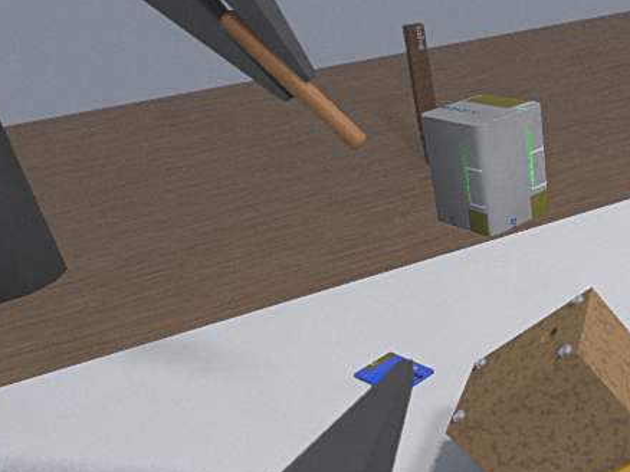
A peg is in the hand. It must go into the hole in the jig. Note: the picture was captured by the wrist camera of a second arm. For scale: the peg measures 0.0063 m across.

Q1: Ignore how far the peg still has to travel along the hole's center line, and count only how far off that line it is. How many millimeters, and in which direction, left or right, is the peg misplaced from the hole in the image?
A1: 5 mm, left
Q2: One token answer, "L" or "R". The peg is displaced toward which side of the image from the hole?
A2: L
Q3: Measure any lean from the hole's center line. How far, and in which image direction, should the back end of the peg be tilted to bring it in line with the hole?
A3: 5° to the right
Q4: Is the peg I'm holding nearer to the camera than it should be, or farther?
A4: It's nearer than it should be.
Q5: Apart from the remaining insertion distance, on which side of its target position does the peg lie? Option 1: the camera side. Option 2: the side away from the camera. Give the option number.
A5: 1
